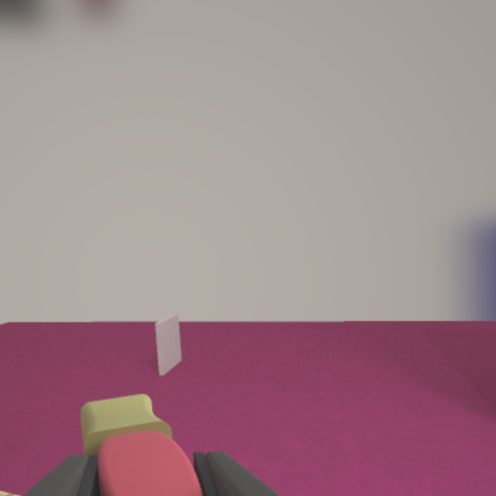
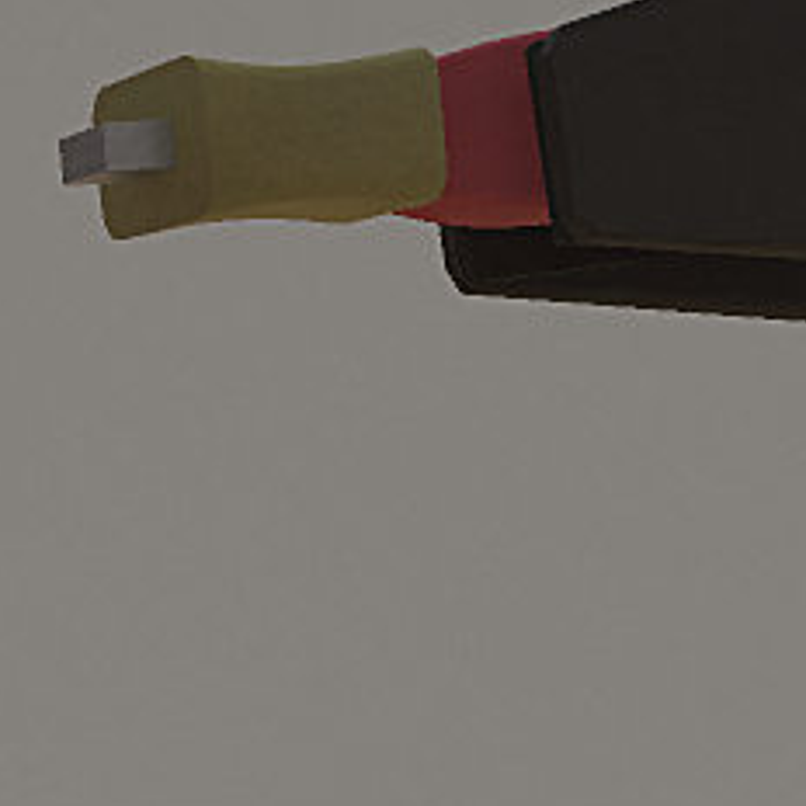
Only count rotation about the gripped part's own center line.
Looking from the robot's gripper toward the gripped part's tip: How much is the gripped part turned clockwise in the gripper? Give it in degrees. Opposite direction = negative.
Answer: -4

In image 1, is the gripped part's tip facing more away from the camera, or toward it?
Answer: away
